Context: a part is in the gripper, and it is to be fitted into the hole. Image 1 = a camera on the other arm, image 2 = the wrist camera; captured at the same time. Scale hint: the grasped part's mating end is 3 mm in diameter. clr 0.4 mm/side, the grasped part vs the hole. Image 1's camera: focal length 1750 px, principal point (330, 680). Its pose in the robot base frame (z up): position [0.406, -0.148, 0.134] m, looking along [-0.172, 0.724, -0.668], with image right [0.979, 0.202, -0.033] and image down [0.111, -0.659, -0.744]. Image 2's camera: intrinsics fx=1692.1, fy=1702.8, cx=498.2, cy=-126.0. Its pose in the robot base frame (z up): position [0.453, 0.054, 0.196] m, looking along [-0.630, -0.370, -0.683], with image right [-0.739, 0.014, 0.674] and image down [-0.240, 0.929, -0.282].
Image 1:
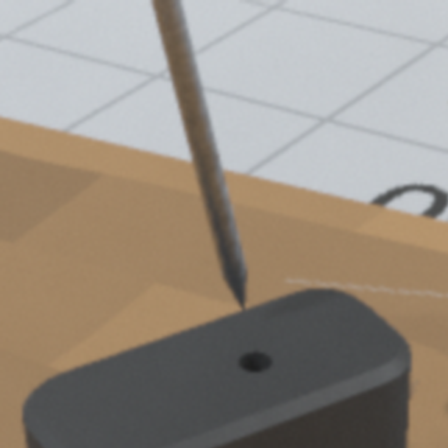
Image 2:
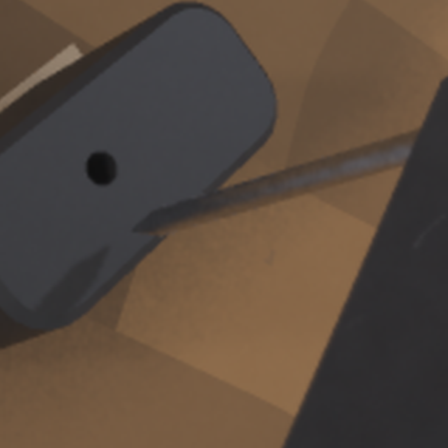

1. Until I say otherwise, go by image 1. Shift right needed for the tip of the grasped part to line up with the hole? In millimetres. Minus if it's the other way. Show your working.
Tip at (243, 308), hole at (255, 362)
Gap along the axis ≈ 2.1 mm
Pushed straight in, it lands at (243, 324)
Its miss has a component of 10.3 px left
Scale that way ≈ 8.87 px/mm
Offset = 10.3 / 8.87 = 1.2 mm
Final answer: 1.2
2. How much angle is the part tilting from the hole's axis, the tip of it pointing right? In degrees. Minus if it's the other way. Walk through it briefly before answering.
Tip at (243, 308)
30 mm back along its center line: (180, 55)
If it were straight, that would be at (234, 54)
The difference has a component of 55.2 px left
At about 9.88 px/mm, that's 55.2 / 9.88 = 5.6 mm
Its rear end leans asin(5.6 / 30) = 11° that way, so its tip points right
Final answer: 11
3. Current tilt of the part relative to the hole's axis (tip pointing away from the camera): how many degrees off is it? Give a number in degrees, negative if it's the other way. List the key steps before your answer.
If it were straight, the part would be seen about 56° from end-on
It's seen about 59° from end-on
Its rear end leans 59 - 56 = 3° away from the camera, so its tip points toward the camera
Final answer: -3
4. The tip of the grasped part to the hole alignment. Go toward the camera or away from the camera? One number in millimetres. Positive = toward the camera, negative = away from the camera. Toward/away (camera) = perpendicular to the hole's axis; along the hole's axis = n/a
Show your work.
Image 1: tip at (243, 308), hole at (255, 362)
Image 2: tip at (133, 230), hole at (101, 168)
Let g be the gap along the axis, d the offset away from image 1's camera, and s the offset to the right in image 1
s ≈ -1.2 mm
In image 1 it looks 6.0 mm out along the axis: 0.82 g + 0.58 d = 6.0
In image 2 it looks 7.5 mm across the axis (down is positive): 0.96 d - 0.27 s = 7.5
Solving: g = 2.0 mm, d = 7.5 mm
Final answer: 7.5
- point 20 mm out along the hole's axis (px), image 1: (250, 200)
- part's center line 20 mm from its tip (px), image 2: (259, 192)
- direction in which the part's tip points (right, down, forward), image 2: [-0.77, 0.31, 0.56]
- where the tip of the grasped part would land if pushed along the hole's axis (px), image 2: (123, 234)
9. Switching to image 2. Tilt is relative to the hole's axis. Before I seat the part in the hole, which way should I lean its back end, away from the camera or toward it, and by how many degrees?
Toward the camera, by 10 degrees.
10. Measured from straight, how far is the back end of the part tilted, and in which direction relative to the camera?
10°, away from the camera
